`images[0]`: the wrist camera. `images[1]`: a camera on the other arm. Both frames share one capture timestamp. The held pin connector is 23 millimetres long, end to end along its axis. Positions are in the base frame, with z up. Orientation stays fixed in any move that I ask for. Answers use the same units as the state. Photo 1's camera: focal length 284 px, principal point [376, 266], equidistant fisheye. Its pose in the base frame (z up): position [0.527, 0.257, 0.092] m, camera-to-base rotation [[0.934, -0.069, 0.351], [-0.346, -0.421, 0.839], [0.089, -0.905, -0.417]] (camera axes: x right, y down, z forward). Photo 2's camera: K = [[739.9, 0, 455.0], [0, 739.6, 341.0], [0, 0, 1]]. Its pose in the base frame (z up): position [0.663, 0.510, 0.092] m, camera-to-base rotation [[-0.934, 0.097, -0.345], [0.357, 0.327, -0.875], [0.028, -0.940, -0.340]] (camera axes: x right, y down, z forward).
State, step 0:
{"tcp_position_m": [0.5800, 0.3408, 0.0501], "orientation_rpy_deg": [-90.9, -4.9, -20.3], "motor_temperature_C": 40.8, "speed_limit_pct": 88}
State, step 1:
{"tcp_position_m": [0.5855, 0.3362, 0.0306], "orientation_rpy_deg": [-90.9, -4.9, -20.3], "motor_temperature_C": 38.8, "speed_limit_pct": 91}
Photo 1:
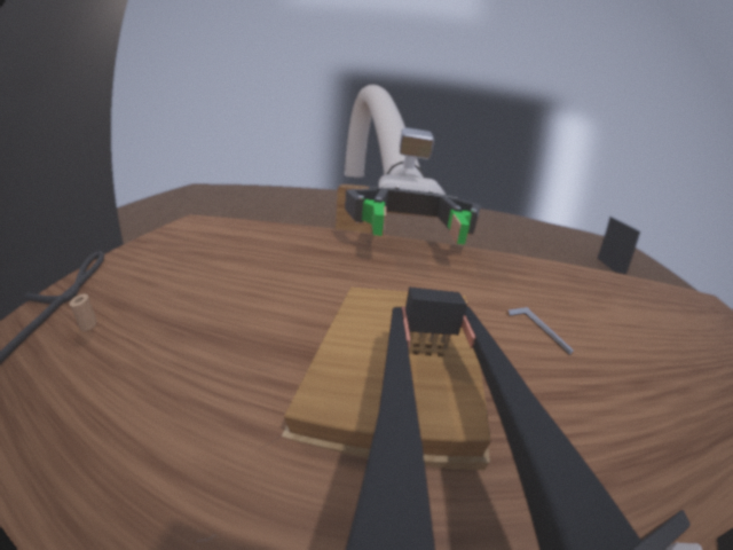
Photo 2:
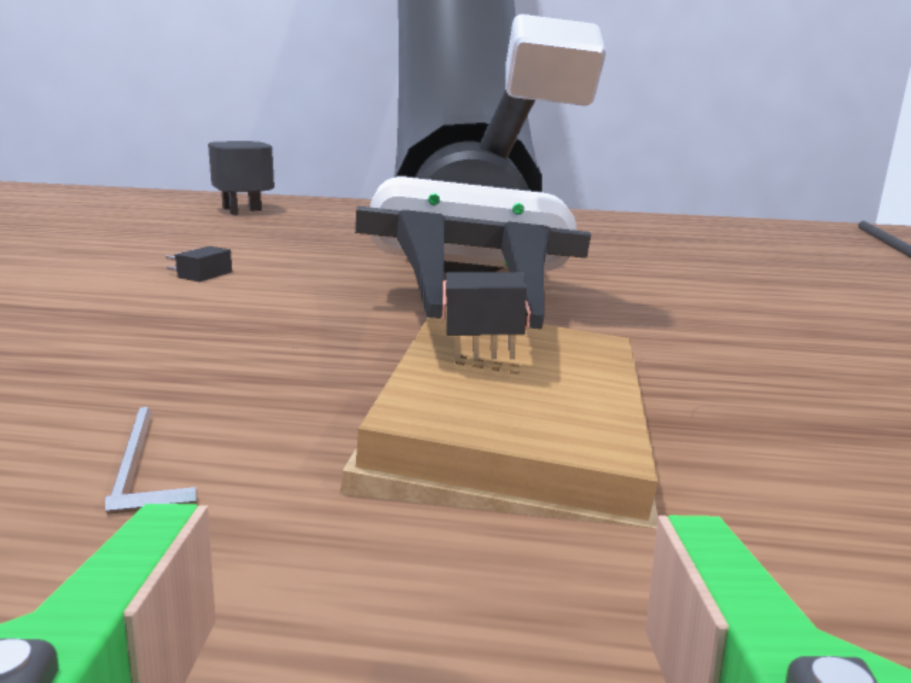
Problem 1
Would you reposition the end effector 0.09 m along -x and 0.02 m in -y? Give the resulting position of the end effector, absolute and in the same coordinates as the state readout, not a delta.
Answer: [0.4955, 0.3162, 0.0306]
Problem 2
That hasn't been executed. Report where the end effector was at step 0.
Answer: [0.5800, 0.3408, 0.0501]
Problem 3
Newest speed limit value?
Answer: 91%
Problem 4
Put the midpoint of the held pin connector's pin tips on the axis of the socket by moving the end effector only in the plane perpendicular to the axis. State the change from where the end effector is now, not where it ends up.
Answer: [-0.0011, 0.0007, -0.0001]
